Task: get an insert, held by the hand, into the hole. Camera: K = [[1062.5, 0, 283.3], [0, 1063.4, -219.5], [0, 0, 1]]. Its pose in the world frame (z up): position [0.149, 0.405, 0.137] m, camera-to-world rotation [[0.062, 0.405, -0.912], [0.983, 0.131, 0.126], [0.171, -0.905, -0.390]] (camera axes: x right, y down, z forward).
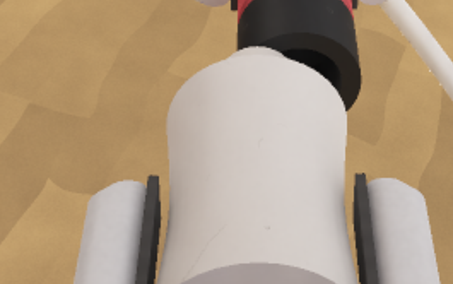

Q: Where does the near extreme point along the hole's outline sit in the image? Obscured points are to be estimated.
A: (298, 48)
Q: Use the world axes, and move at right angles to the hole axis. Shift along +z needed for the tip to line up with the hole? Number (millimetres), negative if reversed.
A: 0
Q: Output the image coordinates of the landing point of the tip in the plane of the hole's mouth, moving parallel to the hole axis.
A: (257, 74)
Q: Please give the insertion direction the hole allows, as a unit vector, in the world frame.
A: [-1.00, 0.03, 0.03]
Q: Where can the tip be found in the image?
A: (257, 75)
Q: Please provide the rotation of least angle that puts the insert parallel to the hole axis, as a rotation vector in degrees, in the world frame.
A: [0, 0, 0]
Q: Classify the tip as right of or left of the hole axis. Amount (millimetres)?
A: Left, 5 mm
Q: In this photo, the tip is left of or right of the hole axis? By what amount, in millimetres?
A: Left, 5 mm
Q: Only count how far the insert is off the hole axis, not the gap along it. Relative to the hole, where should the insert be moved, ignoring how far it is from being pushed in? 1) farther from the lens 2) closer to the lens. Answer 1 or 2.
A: 1
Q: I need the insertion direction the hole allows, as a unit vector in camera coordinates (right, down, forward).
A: [-0.02, -0.43, 0.90]
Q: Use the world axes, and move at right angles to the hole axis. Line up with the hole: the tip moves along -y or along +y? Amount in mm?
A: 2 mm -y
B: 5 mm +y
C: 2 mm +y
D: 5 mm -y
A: B
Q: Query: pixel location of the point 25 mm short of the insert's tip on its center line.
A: (257, 247)
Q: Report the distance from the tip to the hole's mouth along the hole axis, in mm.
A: 0 mm
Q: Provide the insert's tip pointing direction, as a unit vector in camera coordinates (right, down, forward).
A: [-0.02, -0.43, 0.90]
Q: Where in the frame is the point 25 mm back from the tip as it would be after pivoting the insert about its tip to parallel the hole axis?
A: (257, 247)
